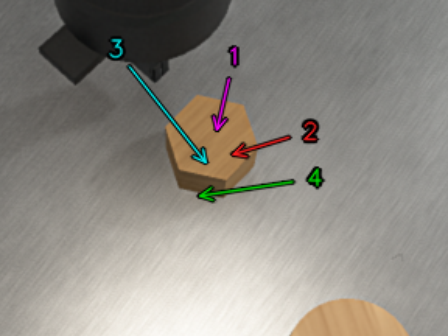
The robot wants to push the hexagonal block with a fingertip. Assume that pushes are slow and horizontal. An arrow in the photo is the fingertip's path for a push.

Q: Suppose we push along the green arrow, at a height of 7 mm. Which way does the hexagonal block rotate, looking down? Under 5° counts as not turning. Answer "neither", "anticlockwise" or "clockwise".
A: clockwise

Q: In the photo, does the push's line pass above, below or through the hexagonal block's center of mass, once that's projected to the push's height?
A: Below it

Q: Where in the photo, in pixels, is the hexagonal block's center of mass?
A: (210, 147)

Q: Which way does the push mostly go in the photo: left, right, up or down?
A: left

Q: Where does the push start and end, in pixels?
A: From (292, 181) to (200, 195)
